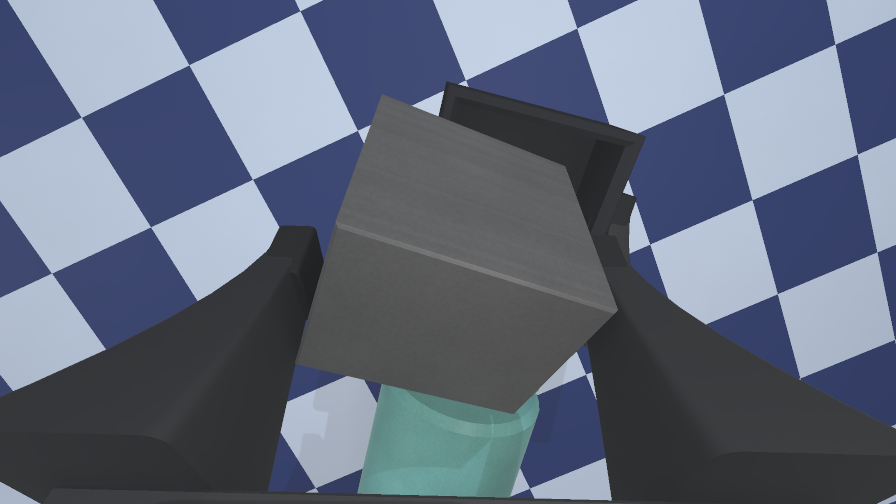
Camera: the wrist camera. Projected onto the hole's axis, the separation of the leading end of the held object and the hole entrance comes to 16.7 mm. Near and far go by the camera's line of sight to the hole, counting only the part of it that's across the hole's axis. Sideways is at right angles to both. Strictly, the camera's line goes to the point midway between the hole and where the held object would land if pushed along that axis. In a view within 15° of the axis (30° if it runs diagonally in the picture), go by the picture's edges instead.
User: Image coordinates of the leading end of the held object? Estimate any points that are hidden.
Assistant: [449, 191]
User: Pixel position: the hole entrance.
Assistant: [524, 193]
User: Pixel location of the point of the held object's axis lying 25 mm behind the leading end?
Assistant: [447, 247]
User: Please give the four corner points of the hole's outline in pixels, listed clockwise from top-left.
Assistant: [460, 104], [627, 147], [579, 268], [428, 235]
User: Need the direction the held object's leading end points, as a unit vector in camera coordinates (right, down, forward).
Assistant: [0.02, -0.65, 0.76]
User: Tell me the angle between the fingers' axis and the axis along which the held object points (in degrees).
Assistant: 2 degrees
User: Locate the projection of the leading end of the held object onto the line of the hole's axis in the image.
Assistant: [535, 208]
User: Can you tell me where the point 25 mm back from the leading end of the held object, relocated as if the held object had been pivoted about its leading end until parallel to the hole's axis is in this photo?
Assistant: [452, 220]
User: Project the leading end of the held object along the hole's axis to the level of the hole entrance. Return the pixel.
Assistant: [447, 178]
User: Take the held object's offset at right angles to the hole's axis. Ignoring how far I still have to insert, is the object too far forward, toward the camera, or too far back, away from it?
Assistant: It's too far forward.
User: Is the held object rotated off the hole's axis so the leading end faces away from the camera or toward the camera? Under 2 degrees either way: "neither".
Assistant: Toward
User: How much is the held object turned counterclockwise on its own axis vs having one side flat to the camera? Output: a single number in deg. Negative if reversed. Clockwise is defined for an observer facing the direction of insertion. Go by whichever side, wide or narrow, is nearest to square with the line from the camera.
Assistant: -20
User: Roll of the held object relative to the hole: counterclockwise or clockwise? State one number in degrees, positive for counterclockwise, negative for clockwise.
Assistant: -8
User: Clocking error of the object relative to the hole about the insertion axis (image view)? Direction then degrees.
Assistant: CW 8 deg
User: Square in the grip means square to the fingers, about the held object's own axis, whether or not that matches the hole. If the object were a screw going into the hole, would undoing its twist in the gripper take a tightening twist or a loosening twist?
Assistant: It would take a loosening twist of 21 degrees.
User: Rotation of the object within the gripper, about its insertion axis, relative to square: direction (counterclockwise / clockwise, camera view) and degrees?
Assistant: clockwise, 21°
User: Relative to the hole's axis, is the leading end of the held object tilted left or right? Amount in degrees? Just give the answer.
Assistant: Right, 10 degrees
